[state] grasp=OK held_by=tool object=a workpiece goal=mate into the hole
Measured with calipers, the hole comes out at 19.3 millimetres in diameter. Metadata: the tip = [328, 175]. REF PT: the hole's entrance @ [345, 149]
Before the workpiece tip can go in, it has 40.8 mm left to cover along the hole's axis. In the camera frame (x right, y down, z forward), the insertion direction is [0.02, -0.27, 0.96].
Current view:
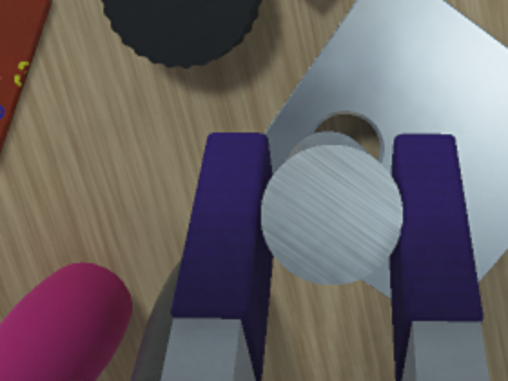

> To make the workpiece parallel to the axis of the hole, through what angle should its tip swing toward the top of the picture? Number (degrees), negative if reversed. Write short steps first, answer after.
Tip at [328, 175]
50 mm back along its center line: [331, 215]
If it were straight, that would be at [317, 287]
The difference has a component of 69.6 px toward the top of the picture
At about 7.09 px/mm, that's 69.6 / 7.09 = 9.8 mm
Its rear end leans asin(9.8 / 50) = 11° that way, so its tip points toward the bottom of the picture
=> 11
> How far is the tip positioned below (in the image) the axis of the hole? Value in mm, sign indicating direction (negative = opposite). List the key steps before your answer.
Tip at [328, 175], hole at [345, 149]
Gap along the axis ≈ 40.8 mm
Pushed straight in, it lands at [332, 130]
Its miss has a component of 18.7 px toward the top of the picture
Scale that way ≈ 3.58 px/mm
Offset = 18.7 / 3.58 = 5.2 mm
=> -5.2
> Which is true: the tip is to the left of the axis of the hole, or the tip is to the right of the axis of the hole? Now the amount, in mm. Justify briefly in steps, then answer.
Tip at [328, 175], hole at [345, 149]
Gap along the axis ≈ 40.8 mm
Pushed straight in, it lands at [332, 130]
Its miss has a component of 13.0 px to the left
Scale that way ≈ 3.69 px/mm
Offset = 13.0 / 3.69 = 3.5 mm
=> 3.5 mm left
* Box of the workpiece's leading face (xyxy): [284, 131, 371, 218]
